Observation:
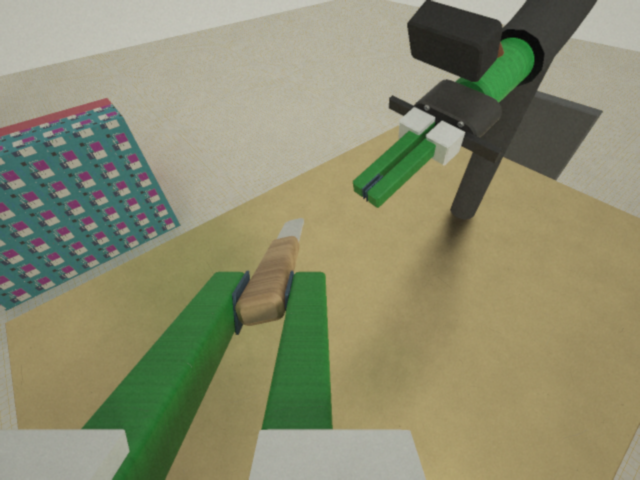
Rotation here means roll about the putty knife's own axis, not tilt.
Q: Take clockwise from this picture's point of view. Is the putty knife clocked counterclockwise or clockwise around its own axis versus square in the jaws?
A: counterclockwise

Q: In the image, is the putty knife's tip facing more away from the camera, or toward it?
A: away

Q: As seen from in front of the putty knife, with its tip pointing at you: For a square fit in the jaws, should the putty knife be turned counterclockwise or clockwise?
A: counterclockwise

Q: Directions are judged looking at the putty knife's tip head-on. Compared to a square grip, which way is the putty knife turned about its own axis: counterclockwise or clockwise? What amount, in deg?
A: clockwise, 13°

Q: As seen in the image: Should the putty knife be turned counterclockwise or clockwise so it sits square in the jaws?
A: clockwise
